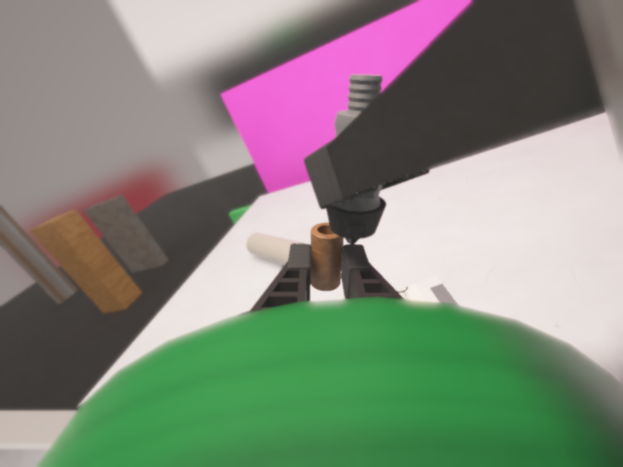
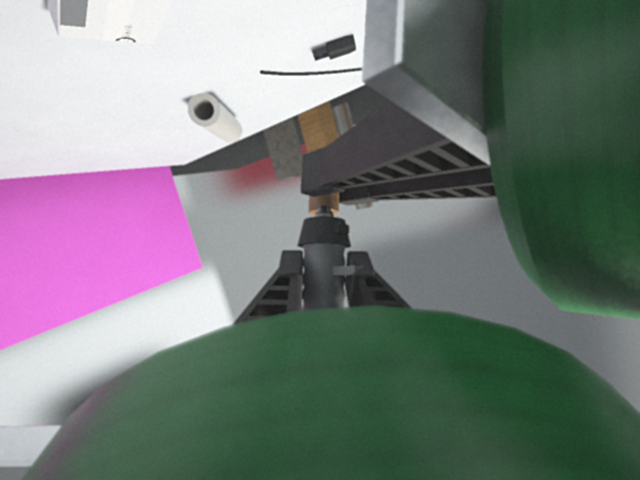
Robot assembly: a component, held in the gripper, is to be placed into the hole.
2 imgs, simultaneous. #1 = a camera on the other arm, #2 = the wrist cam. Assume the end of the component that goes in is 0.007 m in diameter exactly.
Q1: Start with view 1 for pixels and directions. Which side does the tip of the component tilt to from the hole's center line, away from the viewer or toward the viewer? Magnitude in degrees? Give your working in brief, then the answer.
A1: If it were straight, the component would be seen about 60° from end-on
It's seen about 60° from end-on
Its back end leans 60 - 60 = 0°
Final answer: 0°
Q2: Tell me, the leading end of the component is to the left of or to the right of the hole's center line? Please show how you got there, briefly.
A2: Tip at [351, 241], hole at [327, 229]
Gap along the axis ≈ 0.1 mm
Pushed straight in, it lands at [351, 242]
Its miss has a component of 24.7 px to the right
Scale that way ≈ 2.83 px/mm
Offset = 24.7 / 2.83 = 8.7 mm
Final answer: Right
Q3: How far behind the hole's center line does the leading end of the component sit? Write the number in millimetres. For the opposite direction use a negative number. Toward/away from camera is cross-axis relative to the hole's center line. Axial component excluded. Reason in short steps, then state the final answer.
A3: View 1: tip at [351, 241], hole at [327, 229]
View 2: tip at [324, 206], hole at [323, 213]
Let g be the gap along the axis, d the offset away from view 1's camera, and s the offset to the right in view 1
s ≈ 8.7 mm
In view 1 it looks -3.9 mm out along the axis: 0.89 g + 0.46 d - 0.02 s = -3.9
In view 2 it looks 0.3 mm across the axis (right is positive): -0.75 d - 0.67 s = 0.3
Solving: g = 0.0 mm, d = -8.2 mm
Final answer: -8.2
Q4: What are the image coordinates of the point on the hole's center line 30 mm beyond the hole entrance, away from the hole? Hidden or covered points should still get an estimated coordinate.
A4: [331, 146]
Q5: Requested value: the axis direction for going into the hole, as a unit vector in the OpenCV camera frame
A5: [-0.02, 0.88, 0.48]
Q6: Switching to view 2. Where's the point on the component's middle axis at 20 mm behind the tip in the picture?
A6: [324, 260]
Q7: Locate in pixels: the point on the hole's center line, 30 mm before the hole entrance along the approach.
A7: [322, 287]
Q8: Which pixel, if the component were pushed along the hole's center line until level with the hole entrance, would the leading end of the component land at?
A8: [324, 205]
